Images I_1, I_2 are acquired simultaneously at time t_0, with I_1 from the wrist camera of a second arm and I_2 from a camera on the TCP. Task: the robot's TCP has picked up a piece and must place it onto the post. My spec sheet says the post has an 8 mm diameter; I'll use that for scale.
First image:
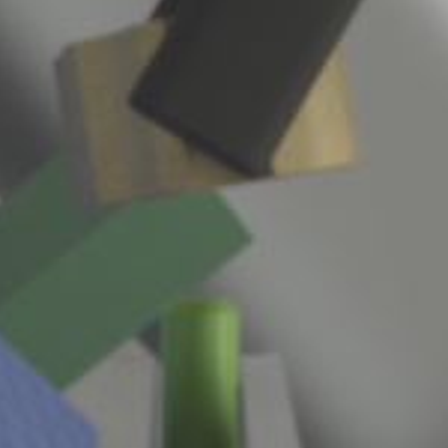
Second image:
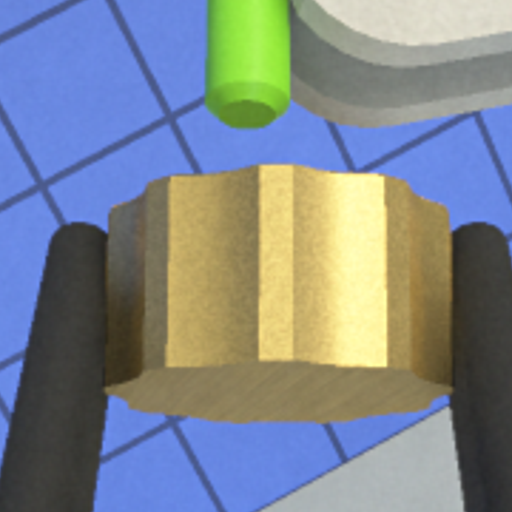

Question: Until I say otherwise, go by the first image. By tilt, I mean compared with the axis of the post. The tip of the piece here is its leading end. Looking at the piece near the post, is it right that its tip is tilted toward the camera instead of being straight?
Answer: No
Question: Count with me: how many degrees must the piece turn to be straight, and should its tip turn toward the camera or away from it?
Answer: 2 degrees, toward the camera.
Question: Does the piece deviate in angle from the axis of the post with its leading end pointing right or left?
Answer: right
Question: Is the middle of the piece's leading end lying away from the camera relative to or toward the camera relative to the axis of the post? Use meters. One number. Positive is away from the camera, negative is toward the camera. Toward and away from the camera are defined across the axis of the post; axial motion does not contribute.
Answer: -0.003
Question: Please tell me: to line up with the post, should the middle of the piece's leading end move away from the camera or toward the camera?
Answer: away
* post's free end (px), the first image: (199, 298)
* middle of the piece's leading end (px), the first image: (220, 188)
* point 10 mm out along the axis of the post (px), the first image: (199, 204)
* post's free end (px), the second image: (247, 115)
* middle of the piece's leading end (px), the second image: (278, 218)
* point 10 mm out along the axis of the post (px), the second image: (246, 210)
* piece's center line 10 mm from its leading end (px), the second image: (278, 326)
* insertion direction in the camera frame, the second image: [0.00, -0.92, 0.39]
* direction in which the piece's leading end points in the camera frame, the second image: [0.00, -0.97, 0.23]
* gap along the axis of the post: 0.012 m
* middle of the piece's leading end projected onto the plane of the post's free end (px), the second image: (278, 106)
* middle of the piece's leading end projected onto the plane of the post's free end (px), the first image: (220, 299)
